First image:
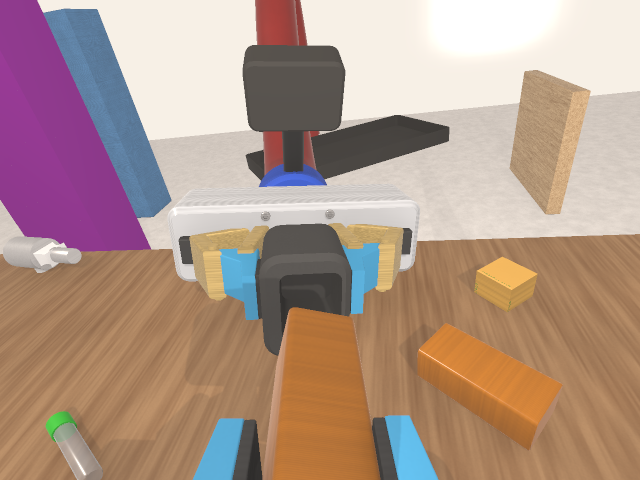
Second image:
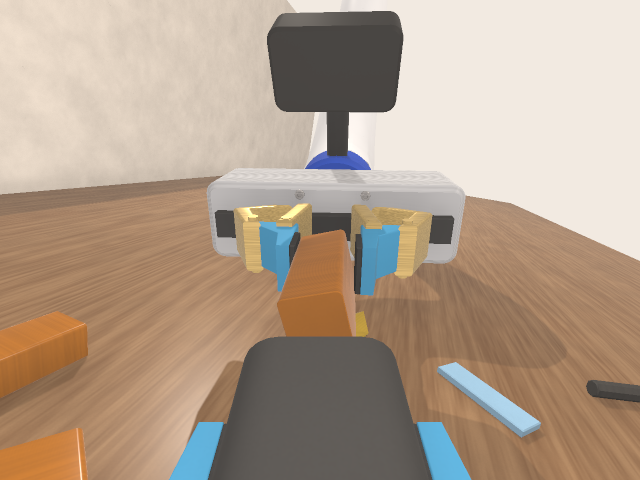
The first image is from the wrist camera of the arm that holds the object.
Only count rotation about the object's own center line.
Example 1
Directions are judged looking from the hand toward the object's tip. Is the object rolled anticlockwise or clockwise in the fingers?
Clockwise
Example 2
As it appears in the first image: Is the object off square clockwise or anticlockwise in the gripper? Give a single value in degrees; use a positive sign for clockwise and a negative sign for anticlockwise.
13
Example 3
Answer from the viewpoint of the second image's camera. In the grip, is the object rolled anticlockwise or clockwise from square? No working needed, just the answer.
Anticlockwise
